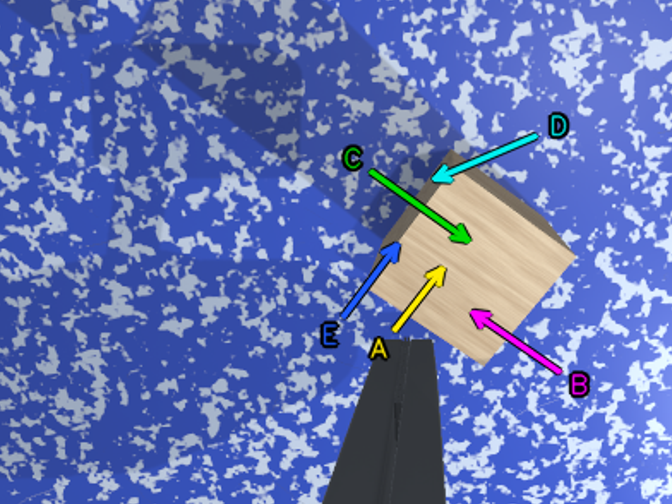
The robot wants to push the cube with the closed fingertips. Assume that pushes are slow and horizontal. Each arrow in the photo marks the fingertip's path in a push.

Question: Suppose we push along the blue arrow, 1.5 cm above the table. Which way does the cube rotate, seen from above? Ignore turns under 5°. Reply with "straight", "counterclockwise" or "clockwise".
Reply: clockwise
